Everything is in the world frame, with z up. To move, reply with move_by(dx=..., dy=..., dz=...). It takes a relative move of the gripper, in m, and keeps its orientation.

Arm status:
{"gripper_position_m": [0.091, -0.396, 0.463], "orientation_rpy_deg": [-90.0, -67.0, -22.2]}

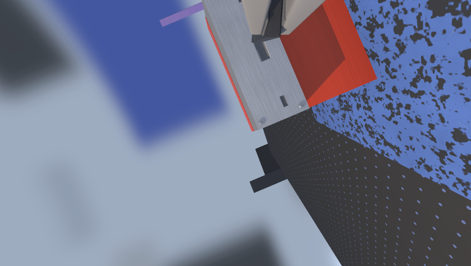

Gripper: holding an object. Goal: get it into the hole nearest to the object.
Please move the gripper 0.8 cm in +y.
move_by(dx=0.000, dy=0.008, dz=0.000)
